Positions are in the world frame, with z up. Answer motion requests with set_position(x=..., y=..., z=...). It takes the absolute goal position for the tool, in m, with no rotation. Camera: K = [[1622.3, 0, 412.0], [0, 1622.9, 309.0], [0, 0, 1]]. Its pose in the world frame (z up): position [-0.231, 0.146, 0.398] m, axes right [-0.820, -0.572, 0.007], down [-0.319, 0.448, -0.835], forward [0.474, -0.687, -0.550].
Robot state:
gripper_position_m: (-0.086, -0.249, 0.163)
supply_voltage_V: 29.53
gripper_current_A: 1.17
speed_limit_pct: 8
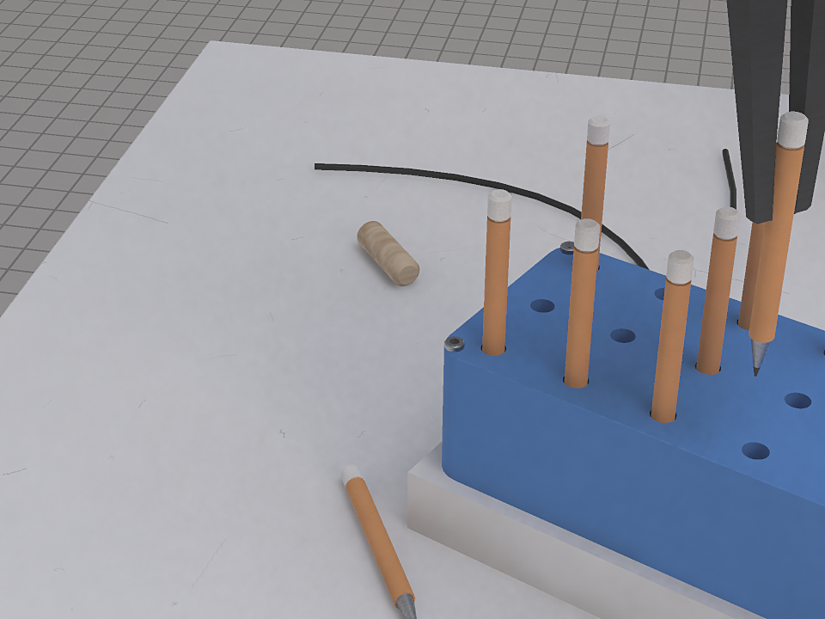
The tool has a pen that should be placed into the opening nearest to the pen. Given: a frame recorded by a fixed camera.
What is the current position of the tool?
(-0.086, -0.249, 0.163)
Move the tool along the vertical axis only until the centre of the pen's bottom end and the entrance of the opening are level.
set_position(x=-0.086, y=-0.249, z=0.137)
